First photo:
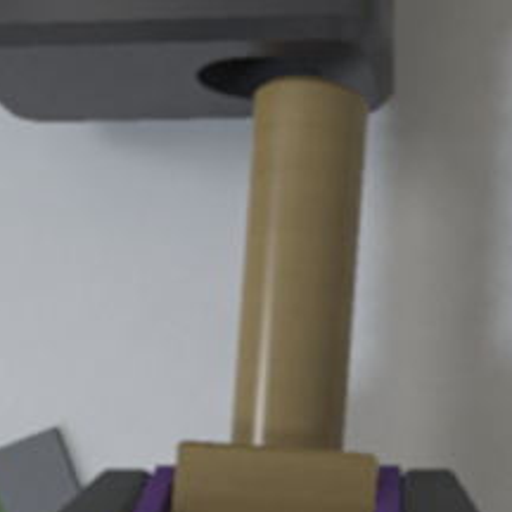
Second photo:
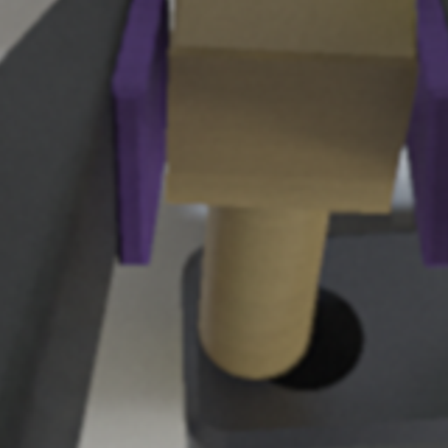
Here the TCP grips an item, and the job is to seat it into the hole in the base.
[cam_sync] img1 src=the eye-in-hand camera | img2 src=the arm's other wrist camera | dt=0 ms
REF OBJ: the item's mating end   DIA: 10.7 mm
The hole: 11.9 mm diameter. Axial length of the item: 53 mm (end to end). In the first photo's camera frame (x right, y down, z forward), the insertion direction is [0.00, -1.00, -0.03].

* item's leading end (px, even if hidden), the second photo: (253, 330)
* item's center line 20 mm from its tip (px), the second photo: (266, 216)
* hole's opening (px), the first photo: (259, 79)
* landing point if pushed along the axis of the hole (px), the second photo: (253, 338)
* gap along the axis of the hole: 1.6 mm
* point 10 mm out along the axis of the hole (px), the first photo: (259, 185)
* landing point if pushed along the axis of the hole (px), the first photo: (312, 78)
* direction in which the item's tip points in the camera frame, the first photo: [0.07, -1.00, -0.01]
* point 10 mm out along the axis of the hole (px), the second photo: (305, 281)
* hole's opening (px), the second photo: (305, 337)
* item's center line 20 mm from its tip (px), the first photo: (297, 306)
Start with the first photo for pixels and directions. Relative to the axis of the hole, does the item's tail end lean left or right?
left
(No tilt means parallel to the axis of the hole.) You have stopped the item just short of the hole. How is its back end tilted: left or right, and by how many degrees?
Left, 4°
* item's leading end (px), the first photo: (312, 95)
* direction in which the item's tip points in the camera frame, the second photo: [-0.07, 0.71, 0.70]
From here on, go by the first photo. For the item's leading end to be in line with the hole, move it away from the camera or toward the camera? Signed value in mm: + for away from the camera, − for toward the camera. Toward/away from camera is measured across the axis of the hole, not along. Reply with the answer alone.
0.6
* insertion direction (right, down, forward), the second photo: [0.00, 0.73, 0.69]
